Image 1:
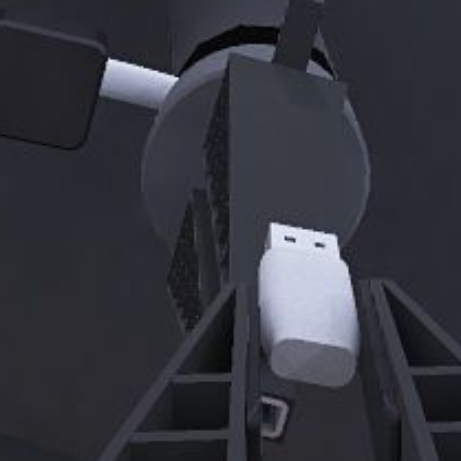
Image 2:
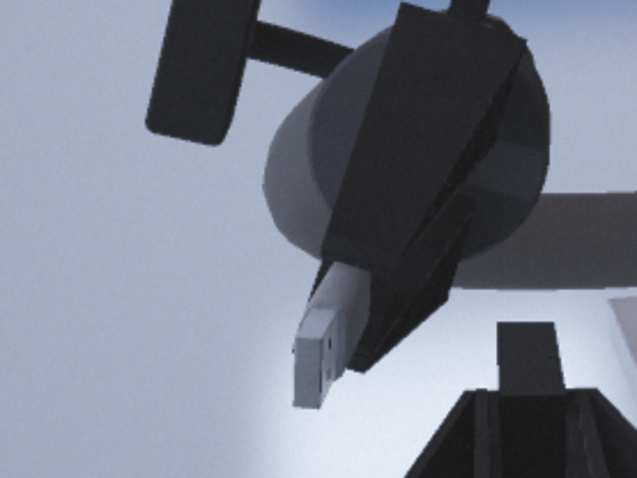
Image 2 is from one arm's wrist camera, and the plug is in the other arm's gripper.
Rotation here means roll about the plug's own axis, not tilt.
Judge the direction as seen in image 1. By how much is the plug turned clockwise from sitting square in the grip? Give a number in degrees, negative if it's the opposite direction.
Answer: 13.4
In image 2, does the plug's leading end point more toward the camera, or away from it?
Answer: toward
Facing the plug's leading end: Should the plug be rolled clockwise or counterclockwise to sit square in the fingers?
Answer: clockwise
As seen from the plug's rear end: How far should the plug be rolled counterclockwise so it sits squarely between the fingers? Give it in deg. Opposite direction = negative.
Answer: 13.4
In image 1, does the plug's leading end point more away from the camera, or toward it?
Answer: away
